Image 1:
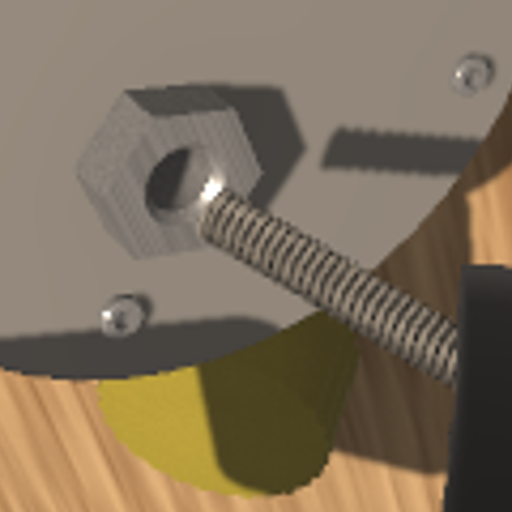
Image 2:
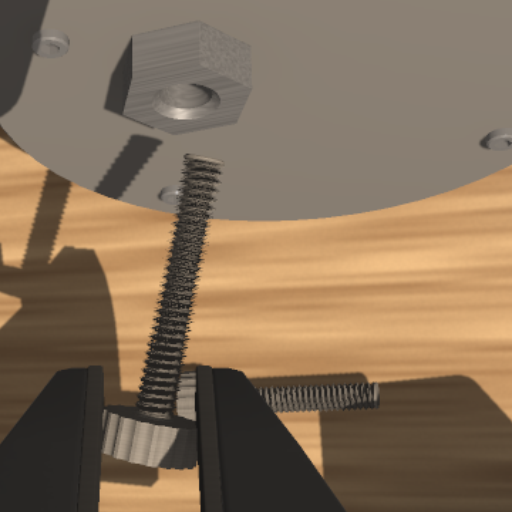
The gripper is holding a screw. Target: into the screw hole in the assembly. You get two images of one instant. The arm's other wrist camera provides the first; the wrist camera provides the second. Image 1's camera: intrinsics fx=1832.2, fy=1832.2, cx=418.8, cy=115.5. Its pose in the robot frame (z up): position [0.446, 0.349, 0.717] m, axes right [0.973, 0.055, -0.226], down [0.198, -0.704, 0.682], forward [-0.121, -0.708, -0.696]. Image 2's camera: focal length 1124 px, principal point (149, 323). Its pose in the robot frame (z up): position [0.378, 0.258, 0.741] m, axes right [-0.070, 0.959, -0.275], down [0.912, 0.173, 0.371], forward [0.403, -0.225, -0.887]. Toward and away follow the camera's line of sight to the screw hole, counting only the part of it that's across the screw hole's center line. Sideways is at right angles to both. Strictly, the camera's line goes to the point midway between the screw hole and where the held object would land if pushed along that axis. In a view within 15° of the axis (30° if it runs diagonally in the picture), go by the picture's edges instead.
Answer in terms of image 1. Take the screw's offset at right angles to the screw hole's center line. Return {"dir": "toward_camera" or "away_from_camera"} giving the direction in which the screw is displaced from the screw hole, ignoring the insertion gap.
{"dir": "toward_camera"}
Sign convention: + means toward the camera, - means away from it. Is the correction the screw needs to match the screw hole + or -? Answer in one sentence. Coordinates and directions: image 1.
The correction is -.
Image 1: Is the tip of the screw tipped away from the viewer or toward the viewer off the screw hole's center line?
Toward
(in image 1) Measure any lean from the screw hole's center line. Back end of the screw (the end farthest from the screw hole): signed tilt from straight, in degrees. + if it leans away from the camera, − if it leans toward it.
23°
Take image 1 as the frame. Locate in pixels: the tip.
(214, 212)
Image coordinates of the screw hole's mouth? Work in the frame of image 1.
(184, 184)
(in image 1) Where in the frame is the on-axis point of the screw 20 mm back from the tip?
(407, 328)
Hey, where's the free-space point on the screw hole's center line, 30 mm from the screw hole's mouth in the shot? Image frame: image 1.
(371, 356)
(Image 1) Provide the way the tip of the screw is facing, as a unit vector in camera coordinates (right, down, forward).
[-0.82, -0.45, 0.34]
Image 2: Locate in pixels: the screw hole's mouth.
(186, 102)
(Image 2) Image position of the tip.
(204, 157)
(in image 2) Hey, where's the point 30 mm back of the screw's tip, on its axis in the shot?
(154, 413)
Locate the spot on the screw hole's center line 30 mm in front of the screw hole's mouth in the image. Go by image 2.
(189, 342)
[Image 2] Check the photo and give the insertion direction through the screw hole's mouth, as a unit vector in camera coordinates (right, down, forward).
[0.00, -0.94, 0.34]
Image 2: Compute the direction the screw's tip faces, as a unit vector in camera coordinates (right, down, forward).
[0.19, -0.98, -0.06]
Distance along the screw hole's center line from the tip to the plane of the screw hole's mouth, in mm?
8 mm
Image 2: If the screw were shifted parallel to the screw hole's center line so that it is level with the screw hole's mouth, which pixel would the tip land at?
(203, 94)
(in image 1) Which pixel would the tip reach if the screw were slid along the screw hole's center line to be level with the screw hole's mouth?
(167, 170)
